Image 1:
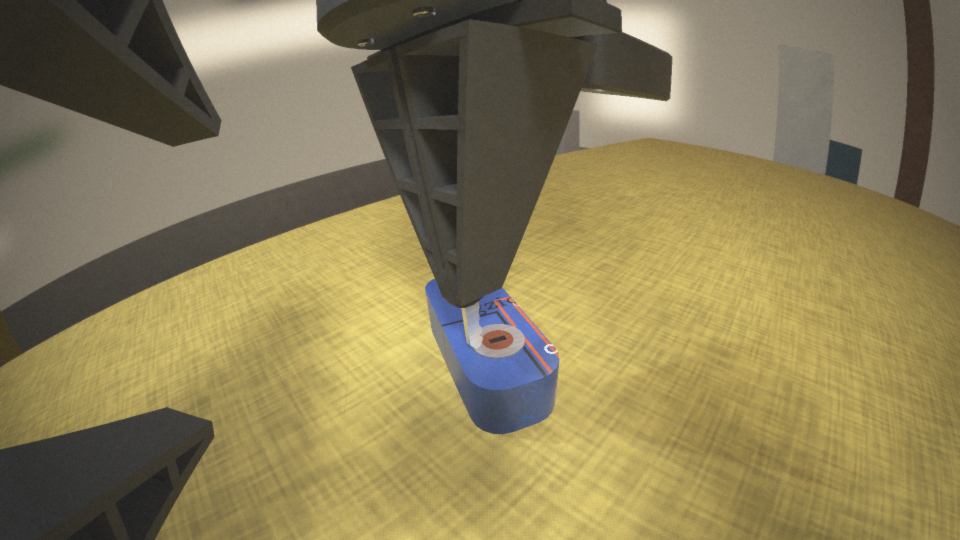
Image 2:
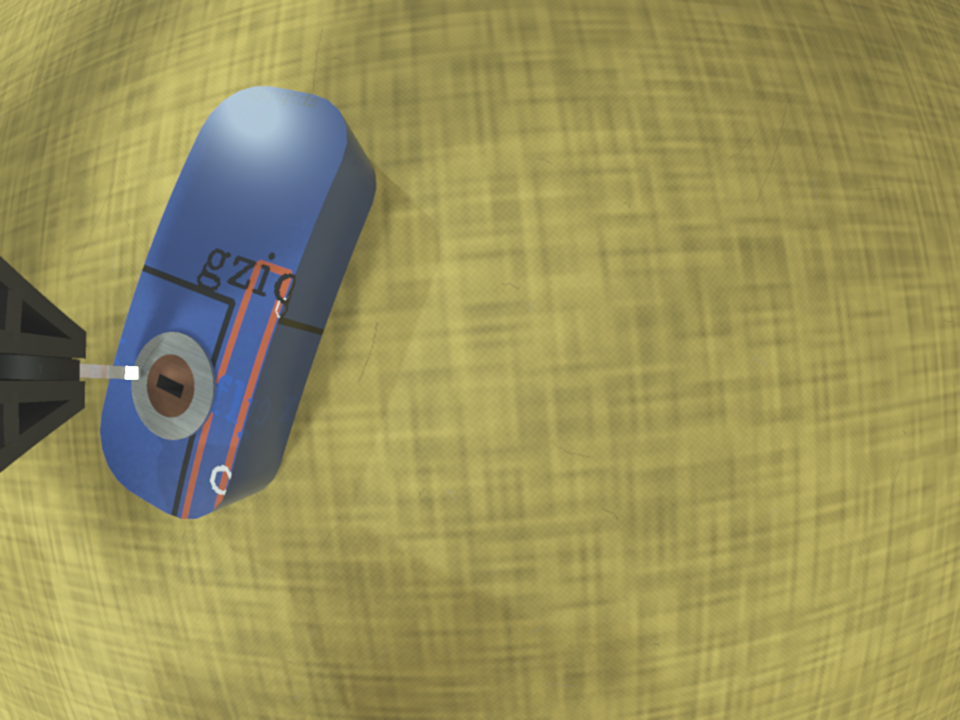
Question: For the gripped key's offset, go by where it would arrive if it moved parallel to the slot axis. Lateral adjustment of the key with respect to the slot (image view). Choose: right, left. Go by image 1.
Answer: Right
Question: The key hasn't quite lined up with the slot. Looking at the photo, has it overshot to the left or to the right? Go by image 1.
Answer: It has overshot to the left.
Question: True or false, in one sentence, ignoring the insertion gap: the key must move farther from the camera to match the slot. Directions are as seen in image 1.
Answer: True, it must move farther from the camera.
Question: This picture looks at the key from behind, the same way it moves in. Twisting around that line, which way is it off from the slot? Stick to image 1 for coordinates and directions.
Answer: Counterclockwise.
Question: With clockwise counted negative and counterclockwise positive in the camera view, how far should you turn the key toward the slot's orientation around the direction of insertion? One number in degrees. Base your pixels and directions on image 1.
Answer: -19°
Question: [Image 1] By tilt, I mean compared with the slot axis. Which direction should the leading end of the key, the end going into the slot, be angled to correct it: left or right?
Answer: left
